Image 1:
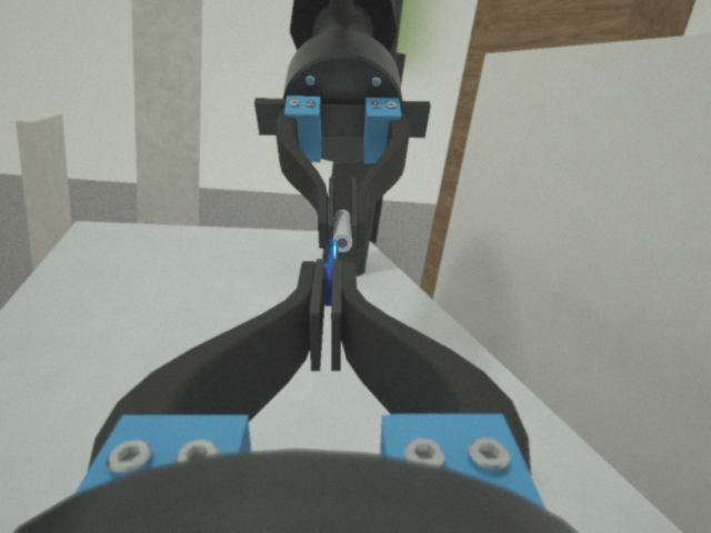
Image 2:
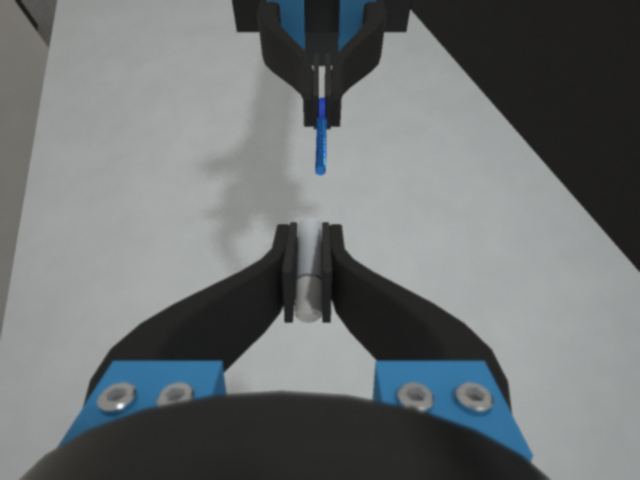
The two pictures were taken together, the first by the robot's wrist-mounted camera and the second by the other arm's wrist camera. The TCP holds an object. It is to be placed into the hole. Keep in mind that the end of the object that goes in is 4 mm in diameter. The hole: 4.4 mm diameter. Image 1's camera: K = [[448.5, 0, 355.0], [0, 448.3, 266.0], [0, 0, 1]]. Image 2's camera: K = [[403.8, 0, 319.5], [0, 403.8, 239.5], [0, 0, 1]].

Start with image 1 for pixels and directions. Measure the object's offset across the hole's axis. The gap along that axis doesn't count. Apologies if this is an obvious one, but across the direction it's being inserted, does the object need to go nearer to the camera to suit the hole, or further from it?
further
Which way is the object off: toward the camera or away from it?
Toward the camera, 6.9 mm.
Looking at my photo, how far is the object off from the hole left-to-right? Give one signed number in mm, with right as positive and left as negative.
-3.6 mm
